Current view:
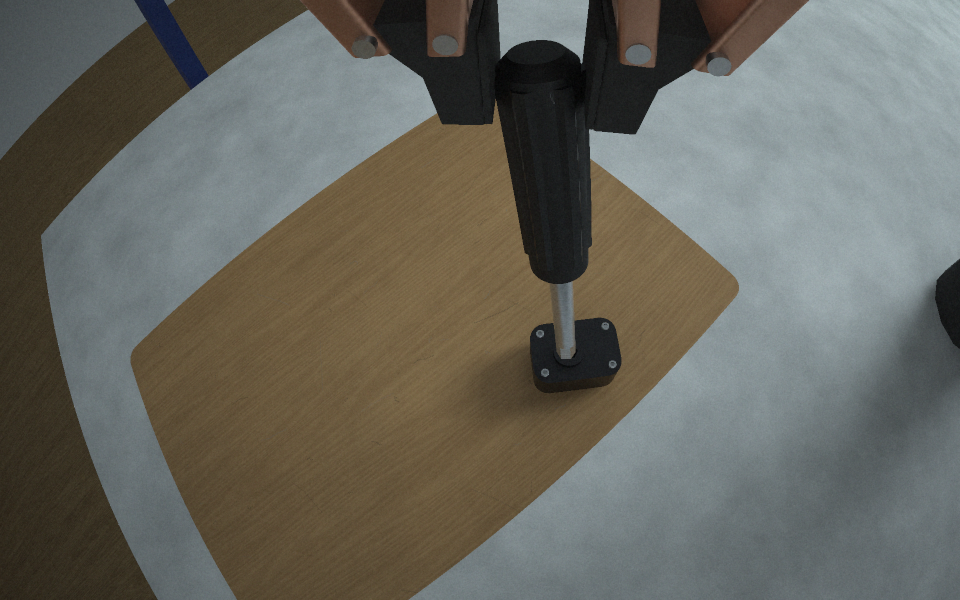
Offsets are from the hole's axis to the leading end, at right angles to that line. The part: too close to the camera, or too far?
Too close
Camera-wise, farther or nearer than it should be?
Nearer
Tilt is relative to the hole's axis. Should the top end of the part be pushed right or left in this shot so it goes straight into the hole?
Right.
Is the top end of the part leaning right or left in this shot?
Left.
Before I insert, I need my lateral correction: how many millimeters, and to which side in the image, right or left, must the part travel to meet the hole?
1.1 mm, right
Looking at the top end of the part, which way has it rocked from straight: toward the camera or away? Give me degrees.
Away from the camera, 8°
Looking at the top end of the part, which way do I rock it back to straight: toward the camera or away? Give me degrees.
Toward the camera, 8°
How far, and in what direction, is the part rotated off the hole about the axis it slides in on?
10 degrees clockwise
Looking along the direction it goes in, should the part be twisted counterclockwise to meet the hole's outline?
Yes.
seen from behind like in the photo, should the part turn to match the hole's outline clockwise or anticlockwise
anticlockwise
